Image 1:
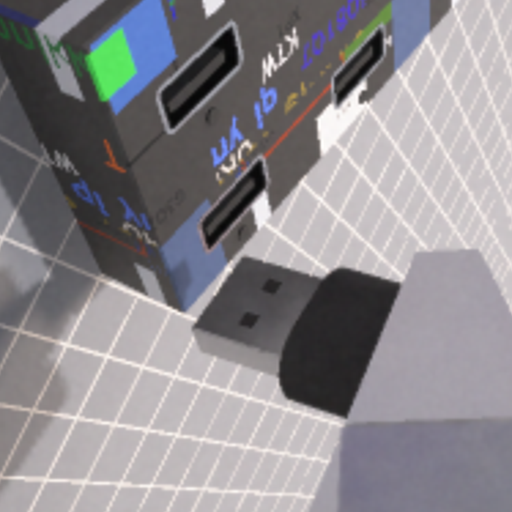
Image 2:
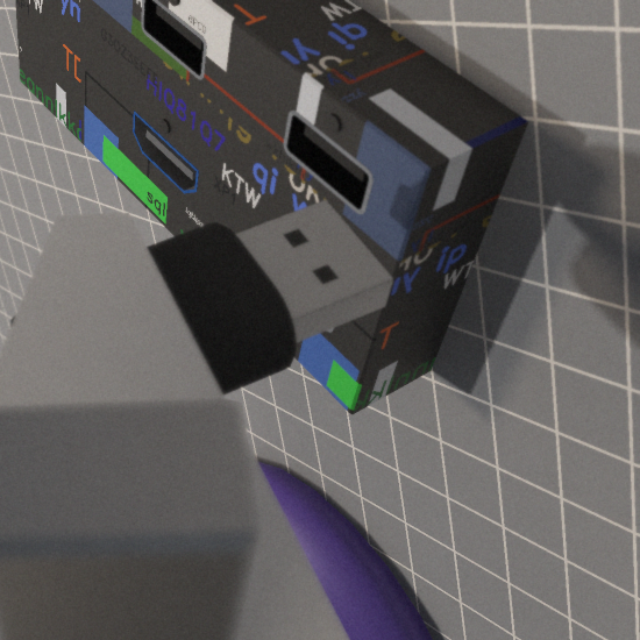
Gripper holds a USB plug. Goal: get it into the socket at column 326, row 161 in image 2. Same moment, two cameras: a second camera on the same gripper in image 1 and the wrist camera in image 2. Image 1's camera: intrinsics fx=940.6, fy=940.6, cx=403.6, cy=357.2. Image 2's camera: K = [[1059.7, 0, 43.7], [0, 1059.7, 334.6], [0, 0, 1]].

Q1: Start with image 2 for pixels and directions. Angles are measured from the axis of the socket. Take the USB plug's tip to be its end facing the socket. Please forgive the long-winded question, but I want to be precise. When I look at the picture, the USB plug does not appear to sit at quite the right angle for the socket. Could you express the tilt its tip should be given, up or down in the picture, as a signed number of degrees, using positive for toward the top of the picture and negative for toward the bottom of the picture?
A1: +4°

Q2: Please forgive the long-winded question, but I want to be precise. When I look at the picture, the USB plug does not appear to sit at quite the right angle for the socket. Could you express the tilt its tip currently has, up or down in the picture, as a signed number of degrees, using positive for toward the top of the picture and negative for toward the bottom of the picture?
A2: -4°

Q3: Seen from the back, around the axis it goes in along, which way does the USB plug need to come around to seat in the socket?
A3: Counterclockwise

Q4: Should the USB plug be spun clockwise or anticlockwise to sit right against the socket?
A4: anticlockwise

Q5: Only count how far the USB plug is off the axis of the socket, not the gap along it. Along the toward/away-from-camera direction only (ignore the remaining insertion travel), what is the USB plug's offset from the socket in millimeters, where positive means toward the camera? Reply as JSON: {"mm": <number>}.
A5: {"mm": 8}

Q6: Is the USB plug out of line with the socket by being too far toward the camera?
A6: Yes

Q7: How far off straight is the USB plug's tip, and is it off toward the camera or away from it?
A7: 7°, toward the camera

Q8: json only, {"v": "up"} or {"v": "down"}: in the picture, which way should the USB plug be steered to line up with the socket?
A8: {"v": "up"}

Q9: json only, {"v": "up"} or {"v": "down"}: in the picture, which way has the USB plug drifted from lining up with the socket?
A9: {"v": "down"}

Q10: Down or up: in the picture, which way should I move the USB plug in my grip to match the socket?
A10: up
